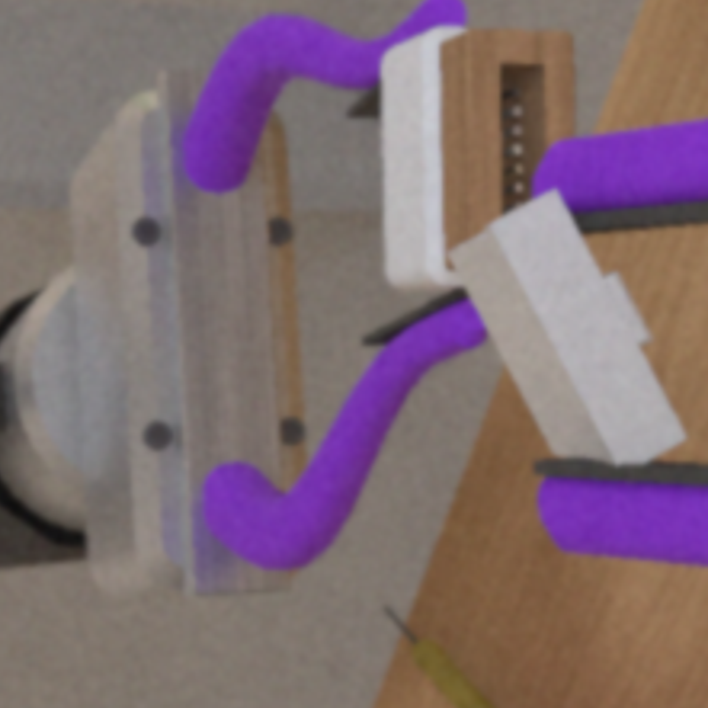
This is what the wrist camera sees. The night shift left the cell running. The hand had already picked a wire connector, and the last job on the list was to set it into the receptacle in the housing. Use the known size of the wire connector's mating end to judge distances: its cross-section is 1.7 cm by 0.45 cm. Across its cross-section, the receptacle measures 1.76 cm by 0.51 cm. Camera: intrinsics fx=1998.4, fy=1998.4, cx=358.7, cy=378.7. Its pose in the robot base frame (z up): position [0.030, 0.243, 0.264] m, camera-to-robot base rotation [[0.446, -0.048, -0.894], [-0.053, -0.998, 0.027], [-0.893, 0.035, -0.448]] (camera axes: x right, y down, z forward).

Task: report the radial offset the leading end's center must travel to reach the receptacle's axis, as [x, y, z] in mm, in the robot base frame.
[4.5, 19.6, -23.3]
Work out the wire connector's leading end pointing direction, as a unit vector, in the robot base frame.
[-0.95, 0.03, -0.31]
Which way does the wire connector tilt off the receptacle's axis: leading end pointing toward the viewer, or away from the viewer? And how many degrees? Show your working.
Leading end at x=526, y=339
10 mm back along its center line: x=559, y=335
If it were straight, that would be at x=582, y=338
The difference has a component of 21.2 px toward the viewer
At about 13.29 px/mm, that's 21.2 / 13.29 = 1.6 mm
Its rear end leans asin(1.6 / 10) = 9° that way, so its leading end points away from the viewer
Answer: away, 9 deg
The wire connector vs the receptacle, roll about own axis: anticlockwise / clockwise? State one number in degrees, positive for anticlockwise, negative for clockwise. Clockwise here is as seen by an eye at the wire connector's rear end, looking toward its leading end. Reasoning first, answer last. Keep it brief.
Across its leading end, its midline runs from x=472, y=238 to x=579, y=440
Matched to the receptacle, that would run from x=523, y=225 to x=529, y=454
So it's rolled about 27° anticlockwise
Answer: 27
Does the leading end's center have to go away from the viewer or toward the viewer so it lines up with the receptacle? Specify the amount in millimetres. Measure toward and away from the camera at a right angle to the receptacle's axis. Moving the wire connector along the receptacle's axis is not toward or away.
away, 26.1 mm
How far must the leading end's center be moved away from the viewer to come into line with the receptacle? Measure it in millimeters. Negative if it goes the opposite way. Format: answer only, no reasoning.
26.1
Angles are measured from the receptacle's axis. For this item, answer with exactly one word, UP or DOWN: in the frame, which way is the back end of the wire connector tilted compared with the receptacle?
UP
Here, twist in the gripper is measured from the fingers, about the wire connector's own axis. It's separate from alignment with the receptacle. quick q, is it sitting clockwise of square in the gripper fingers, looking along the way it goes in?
no
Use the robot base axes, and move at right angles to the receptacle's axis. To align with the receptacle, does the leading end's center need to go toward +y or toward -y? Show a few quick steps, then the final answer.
Move toward the bottom of the picture ≈ -16.3 mm, along [-0.03, -0.99, -0.14]
Move away from the viewer ≈ 26.1 mm, along [0.15, 0.13, -0.98]
y: -16.3 × -0.99 + 26.1 × 0.13 = 19.5 mm
Answer: +y
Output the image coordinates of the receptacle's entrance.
x=523, y=148
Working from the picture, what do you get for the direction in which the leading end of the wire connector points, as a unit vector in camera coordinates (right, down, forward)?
[-0.15, 0.01, 0.99]
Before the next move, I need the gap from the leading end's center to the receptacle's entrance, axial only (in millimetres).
55.0 mm
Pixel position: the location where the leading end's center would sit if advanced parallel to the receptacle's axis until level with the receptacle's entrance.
x=312, y=346
